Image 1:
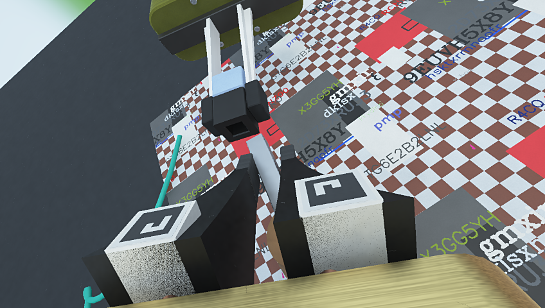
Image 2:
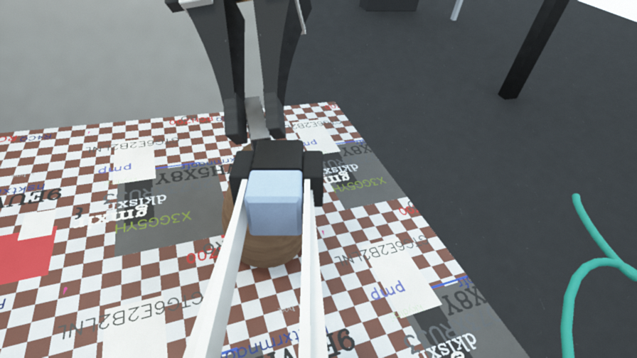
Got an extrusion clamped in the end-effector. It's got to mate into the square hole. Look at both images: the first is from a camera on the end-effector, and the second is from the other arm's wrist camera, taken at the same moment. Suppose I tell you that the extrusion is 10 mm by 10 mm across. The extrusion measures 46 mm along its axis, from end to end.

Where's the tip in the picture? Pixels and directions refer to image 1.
(256, 141)
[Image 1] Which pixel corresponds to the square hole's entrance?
(237, 129)
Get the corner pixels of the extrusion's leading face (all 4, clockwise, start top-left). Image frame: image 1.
(245, 141), (261, 133), (267, 142), (252, 150)
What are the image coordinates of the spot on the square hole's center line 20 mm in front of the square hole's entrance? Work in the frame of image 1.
(239, 158)
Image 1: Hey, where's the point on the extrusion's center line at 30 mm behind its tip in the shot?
(275, 185)
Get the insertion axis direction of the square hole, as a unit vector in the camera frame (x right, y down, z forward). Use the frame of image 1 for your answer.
[-0.13, -0.86, 0.49]
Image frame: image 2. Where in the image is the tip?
(261, 146)
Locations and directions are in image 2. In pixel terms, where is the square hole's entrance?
(281, 158)
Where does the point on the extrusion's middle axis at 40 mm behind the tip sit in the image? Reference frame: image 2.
(253, 109)
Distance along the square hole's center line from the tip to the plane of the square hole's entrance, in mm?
11.9 mm
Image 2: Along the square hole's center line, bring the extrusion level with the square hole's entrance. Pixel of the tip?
(258, 160)
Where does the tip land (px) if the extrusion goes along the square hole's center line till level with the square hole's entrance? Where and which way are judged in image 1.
(254, 124)
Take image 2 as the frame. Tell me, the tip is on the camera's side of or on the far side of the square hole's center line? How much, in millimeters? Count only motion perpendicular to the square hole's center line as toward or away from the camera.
far side, 3.3 mm
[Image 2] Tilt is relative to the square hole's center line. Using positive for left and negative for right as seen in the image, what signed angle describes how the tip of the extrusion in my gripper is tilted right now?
-14°
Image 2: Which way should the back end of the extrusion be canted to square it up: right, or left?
It should be canted right.
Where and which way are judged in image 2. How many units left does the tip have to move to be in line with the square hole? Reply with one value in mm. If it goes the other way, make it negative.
-10.2
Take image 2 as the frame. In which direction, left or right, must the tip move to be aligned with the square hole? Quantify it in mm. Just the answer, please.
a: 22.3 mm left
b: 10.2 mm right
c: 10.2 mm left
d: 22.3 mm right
b
